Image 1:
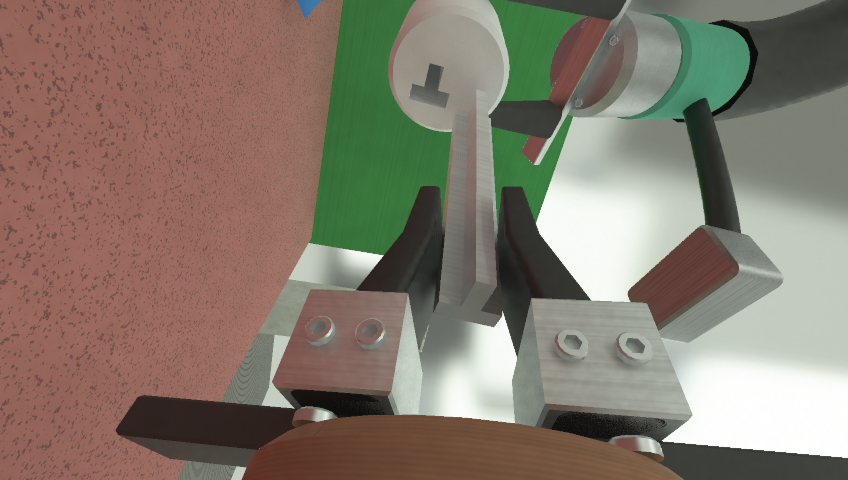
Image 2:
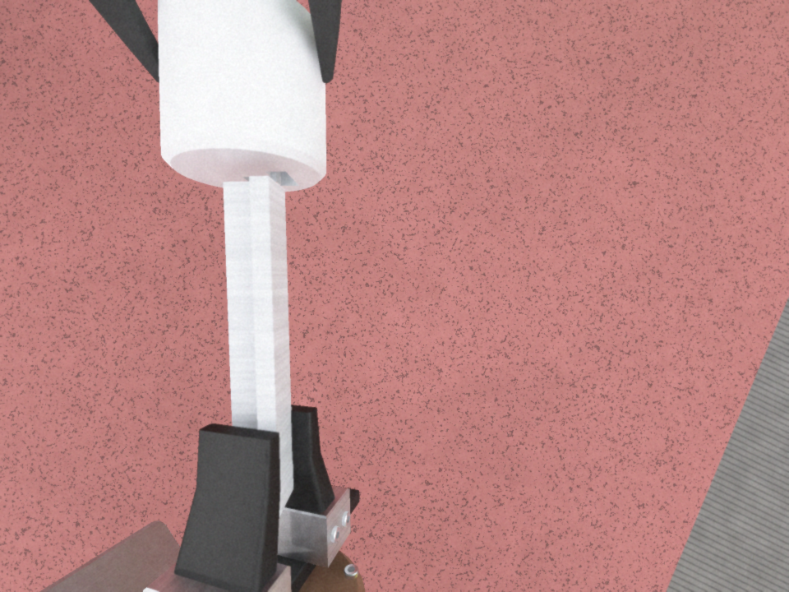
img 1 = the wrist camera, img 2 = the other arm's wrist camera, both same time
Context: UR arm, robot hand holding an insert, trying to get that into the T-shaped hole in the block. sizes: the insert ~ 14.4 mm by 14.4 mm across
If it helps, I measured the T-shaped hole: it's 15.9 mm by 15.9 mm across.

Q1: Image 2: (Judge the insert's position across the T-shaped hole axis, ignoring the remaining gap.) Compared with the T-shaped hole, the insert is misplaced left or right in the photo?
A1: Left
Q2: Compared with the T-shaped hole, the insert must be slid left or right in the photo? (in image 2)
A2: Right
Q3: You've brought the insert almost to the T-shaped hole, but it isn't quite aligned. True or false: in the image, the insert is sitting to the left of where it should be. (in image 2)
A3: True
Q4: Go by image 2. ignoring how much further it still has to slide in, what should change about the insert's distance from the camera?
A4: make it farther
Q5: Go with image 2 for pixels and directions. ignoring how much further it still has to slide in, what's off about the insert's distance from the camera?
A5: it's too close
